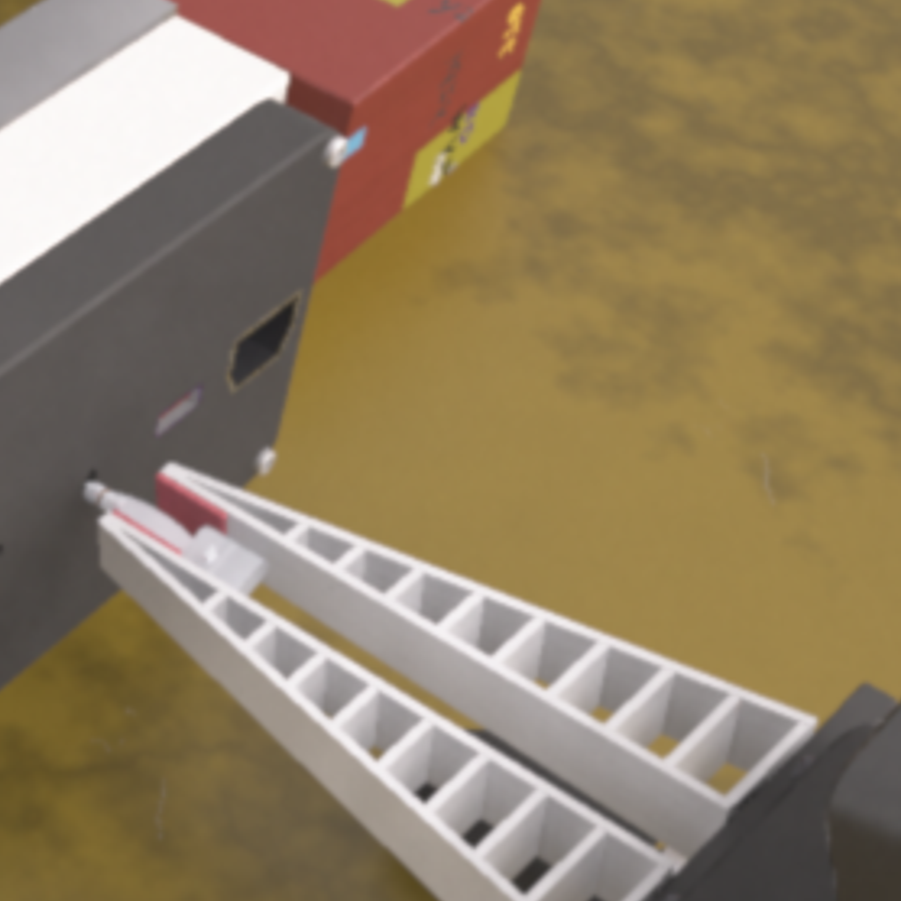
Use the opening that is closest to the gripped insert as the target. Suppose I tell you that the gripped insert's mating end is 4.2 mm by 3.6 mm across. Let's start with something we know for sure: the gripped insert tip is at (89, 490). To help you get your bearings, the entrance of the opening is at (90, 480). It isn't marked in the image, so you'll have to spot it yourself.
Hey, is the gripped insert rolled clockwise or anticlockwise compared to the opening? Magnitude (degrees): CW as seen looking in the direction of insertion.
Unclear from this view: somewhere between 11° anticlockwise and 76° anticlockwise. I'd look again from closer, or from another side.
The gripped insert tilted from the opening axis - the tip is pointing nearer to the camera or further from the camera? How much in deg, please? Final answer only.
further, 6°
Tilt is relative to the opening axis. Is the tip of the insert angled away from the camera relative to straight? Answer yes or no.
yes
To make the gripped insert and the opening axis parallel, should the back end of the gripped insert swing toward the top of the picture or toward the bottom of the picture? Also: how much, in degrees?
down, 2°
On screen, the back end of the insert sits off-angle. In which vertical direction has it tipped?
Up
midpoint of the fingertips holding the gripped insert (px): (135, 514)
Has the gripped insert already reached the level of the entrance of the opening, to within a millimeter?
yes
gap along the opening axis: 0.3 mm
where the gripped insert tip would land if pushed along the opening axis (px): (88, 489)
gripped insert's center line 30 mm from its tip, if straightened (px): (224, 577)
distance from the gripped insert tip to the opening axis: 2.3 mm
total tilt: 6°
